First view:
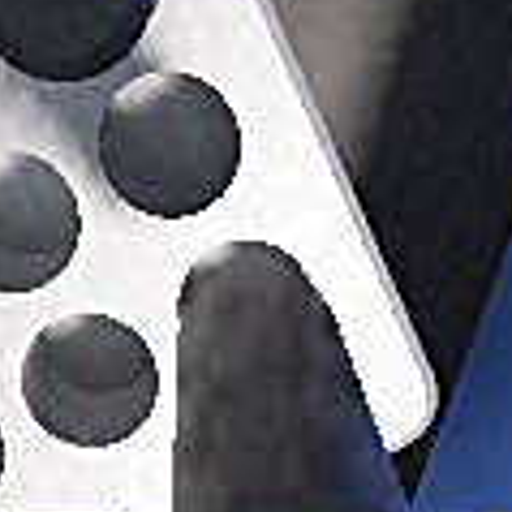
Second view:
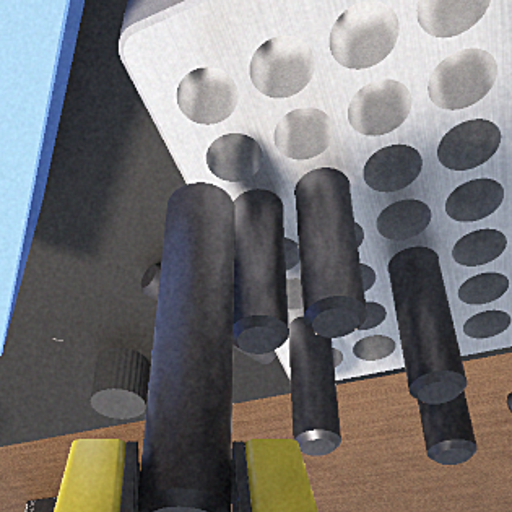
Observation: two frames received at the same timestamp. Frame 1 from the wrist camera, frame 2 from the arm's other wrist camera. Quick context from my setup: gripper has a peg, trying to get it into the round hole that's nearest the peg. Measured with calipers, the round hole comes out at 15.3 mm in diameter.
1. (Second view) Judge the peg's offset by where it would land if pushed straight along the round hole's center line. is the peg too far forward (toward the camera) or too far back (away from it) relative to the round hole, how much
too far back, 3.6 mm
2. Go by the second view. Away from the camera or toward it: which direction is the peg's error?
Away from the camera.
